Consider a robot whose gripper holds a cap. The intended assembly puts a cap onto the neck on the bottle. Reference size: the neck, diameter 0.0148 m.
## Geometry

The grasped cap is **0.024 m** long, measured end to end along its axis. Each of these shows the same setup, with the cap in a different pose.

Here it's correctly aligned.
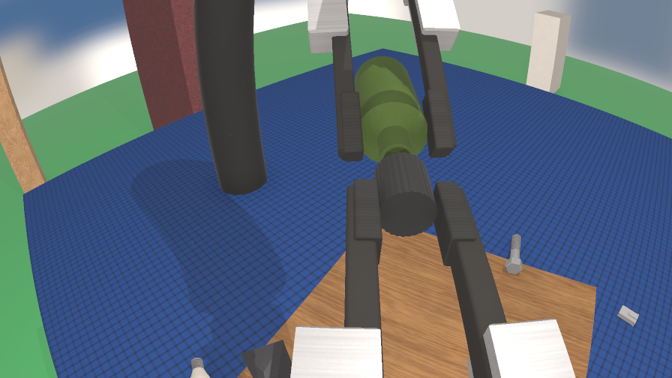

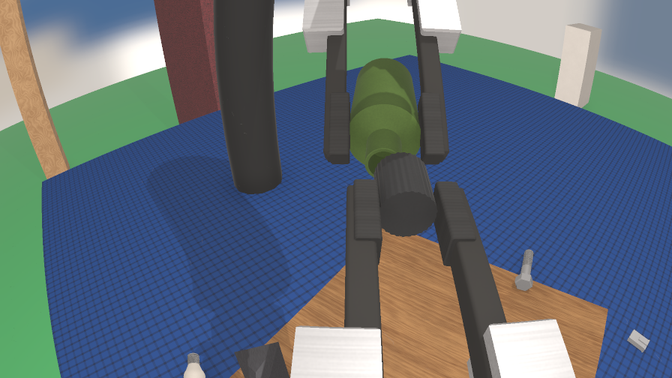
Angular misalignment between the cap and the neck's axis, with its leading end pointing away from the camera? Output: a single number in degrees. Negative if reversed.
-1
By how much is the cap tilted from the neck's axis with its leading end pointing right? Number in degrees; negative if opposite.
-5
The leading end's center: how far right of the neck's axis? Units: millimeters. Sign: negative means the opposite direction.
6.5
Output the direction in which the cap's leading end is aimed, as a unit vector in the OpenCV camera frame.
[0.03, -0.61, 0.79]

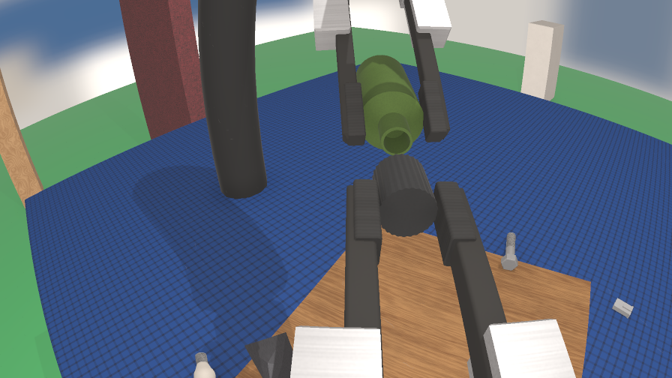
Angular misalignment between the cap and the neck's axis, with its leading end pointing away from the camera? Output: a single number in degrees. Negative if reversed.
3
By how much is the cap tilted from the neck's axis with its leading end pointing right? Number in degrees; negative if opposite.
-2
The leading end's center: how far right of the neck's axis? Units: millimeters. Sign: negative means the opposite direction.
-2.6
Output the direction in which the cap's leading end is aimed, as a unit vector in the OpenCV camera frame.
[0.00, -0.54, 0.84]

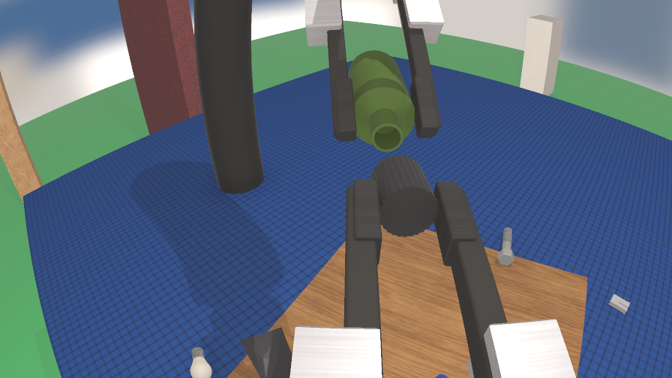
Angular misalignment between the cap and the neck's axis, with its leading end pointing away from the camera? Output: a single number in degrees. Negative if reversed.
5
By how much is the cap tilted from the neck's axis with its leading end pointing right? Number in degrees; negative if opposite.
-5
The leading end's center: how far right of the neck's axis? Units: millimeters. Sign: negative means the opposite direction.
0.5
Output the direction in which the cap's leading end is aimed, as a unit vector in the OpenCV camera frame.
[-0.04, -0.51, 0.86]

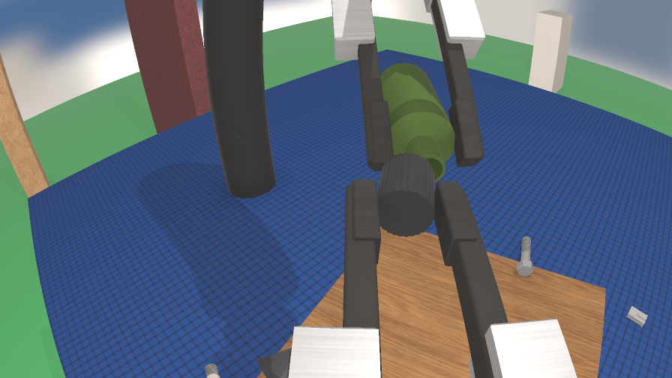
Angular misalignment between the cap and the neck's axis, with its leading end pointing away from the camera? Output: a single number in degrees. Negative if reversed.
4
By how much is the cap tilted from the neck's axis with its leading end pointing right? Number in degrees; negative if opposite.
9
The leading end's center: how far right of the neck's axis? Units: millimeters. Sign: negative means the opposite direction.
-8.6
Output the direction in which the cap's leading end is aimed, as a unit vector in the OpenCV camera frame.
[0.20, -0.59, 0.78]

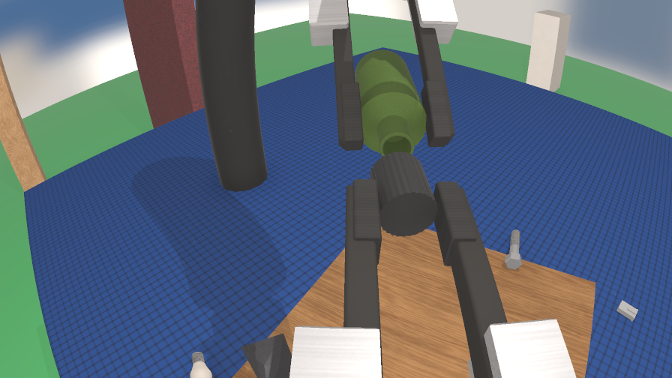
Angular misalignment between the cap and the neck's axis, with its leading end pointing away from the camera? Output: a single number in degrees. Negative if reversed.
-3
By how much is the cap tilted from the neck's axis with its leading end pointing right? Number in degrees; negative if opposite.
-5
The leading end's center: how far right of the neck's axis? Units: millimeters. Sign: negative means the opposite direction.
-2.1
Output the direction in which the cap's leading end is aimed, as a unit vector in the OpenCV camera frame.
[-0.06, -0.63, 0.77]

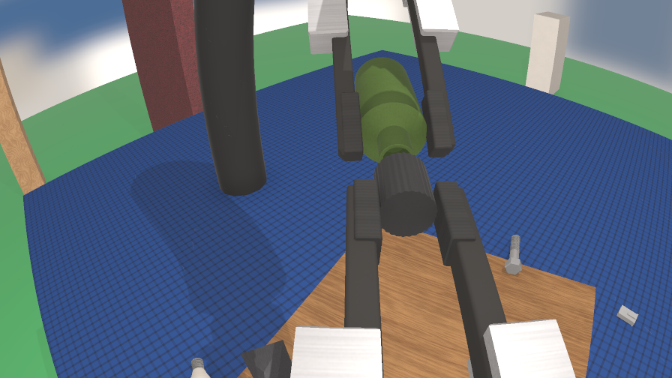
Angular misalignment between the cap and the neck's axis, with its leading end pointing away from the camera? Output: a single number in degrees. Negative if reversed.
0
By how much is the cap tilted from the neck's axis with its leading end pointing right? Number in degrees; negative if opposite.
0
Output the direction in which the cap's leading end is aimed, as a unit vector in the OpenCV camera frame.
[0.03, -0.61, 0.80]

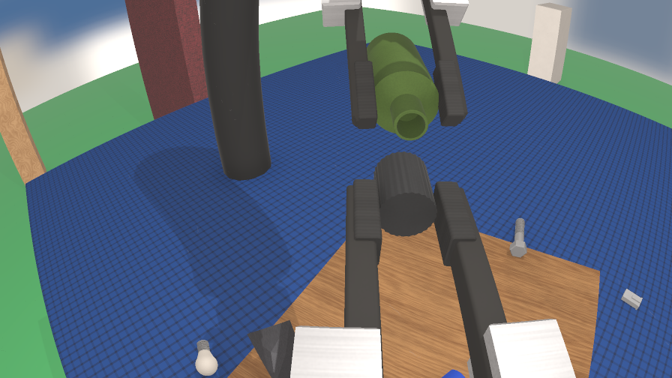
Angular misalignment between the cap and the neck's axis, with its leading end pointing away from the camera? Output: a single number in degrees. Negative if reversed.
0
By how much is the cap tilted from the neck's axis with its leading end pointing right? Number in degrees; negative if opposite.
0
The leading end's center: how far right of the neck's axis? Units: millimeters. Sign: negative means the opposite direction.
-8.4
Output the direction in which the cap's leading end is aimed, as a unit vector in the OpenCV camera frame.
[0.03, -0.63, 0.77]
